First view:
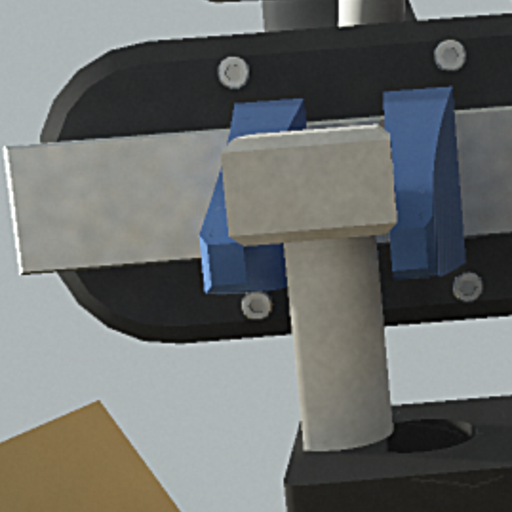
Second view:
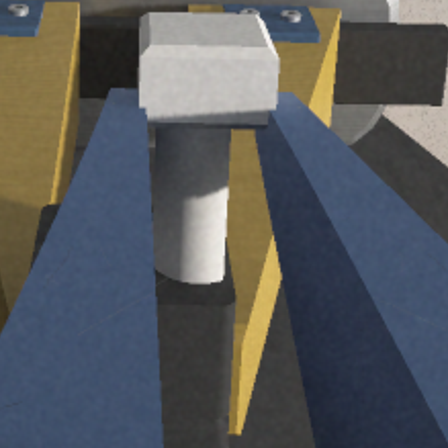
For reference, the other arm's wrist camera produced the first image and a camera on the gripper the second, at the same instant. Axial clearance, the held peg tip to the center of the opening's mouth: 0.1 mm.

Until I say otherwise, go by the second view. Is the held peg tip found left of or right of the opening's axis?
Right

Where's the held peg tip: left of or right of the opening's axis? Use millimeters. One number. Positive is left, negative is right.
-7

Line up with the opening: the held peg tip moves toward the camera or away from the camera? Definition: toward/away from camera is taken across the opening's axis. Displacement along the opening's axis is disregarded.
Away
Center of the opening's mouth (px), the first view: (419, 435)
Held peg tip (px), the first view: (338, 434)
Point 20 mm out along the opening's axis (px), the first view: (400, 208)
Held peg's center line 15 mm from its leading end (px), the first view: (322, 268)
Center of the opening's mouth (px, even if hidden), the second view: (131, 250)
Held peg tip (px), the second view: (195, 260)
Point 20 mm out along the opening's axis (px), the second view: (135, 84)
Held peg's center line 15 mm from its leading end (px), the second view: (201, 135)
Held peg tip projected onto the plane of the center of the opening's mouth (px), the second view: (195, 261)
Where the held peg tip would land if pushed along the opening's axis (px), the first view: (338, 435)

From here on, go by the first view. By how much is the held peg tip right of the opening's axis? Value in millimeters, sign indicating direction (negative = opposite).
-7

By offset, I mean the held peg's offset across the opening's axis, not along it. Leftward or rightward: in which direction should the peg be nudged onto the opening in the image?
Rightward
